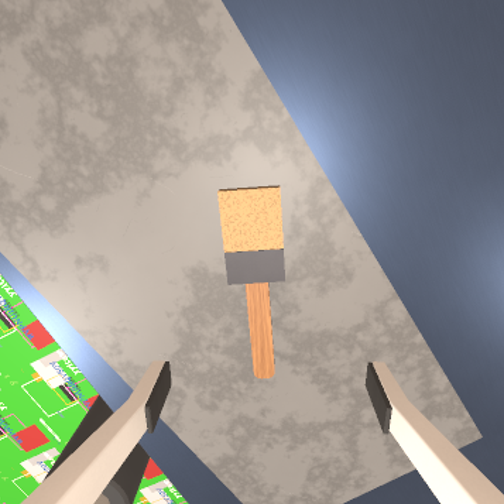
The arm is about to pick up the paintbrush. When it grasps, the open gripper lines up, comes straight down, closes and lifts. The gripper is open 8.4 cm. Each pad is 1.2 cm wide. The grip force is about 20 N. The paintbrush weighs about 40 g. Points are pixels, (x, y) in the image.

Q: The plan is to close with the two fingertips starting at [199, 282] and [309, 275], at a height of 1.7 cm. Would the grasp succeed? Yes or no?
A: No
